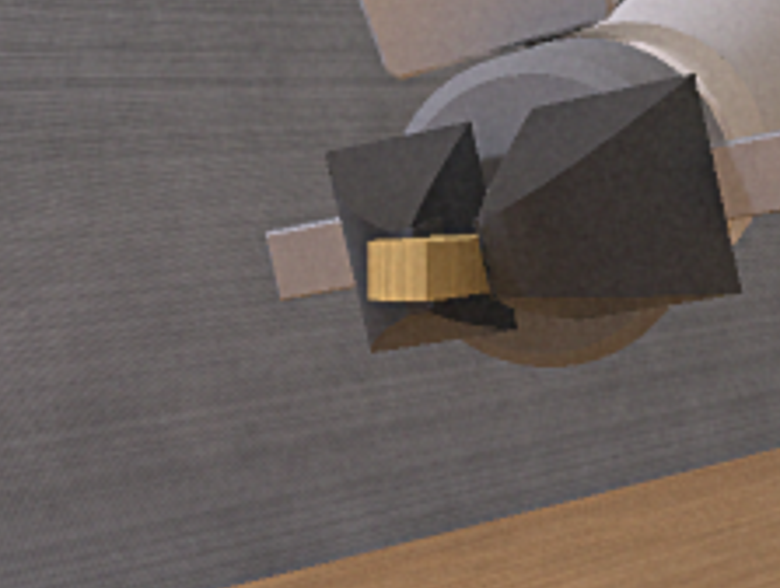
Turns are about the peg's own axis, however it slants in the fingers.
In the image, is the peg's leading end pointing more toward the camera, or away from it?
Toward

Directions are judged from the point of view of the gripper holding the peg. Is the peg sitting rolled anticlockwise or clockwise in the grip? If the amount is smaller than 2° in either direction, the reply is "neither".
Anticlockwise
